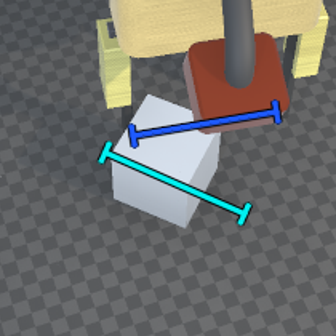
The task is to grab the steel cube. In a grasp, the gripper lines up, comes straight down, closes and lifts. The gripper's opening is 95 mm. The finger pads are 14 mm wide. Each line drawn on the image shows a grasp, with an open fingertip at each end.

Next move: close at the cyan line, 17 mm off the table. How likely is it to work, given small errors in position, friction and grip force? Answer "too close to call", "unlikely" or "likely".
likely
